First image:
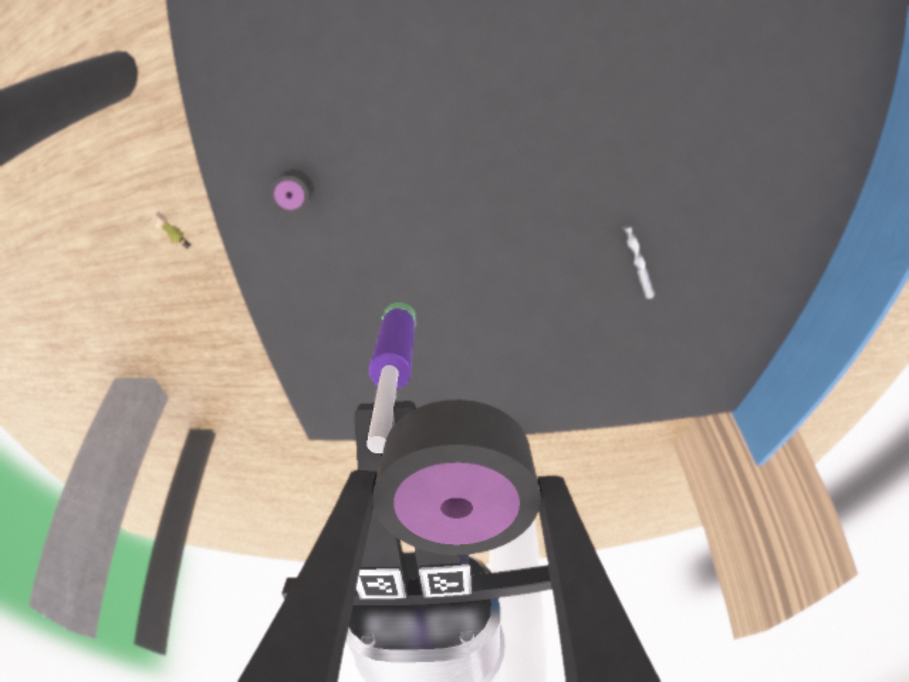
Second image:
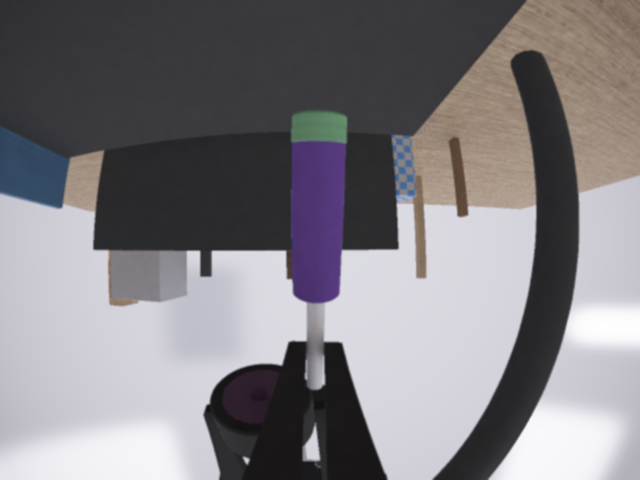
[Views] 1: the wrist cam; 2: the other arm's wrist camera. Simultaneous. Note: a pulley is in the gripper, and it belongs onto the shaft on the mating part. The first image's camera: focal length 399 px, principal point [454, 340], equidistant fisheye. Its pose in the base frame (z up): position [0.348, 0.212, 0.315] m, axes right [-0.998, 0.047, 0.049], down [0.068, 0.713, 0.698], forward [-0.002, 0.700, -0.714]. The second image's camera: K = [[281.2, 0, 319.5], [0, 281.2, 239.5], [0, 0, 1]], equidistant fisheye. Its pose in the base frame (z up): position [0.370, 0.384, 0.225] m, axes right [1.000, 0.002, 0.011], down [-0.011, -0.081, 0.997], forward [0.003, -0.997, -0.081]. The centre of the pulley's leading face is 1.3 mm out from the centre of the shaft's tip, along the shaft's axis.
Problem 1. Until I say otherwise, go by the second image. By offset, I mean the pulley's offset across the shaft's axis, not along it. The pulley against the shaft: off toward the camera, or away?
toward the camera

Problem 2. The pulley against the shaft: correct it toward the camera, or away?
away

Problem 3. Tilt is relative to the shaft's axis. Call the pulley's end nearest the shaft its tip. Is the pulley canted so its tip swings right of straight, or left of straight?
Left

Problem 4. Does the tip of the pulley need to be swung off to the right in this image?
Yes.

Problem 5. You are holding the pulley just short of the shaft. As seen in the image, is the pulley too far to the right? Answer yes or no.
No

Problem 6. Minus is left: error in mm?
-19 mm
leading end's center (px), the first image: [456, 458]
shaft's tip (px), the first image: [378, 444]
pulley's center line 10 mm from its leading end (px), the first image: [456, 488]
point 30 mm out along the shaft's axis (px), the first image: [363, 547]
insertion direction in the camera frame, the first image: [-0.06, -0.41, 0.91]
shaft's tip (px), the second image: [314, 384]
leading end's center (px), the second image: [259, 394]
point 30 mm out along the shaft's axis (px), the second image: [314, 433]
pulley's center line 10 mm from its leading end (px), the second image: [264, 412]
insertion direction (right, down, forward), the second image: [0.02, -0.97, -0.26]
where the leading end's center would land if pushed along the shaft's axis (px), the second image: [259, 391]
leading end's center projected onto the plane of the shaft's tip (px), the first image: [456, 455]
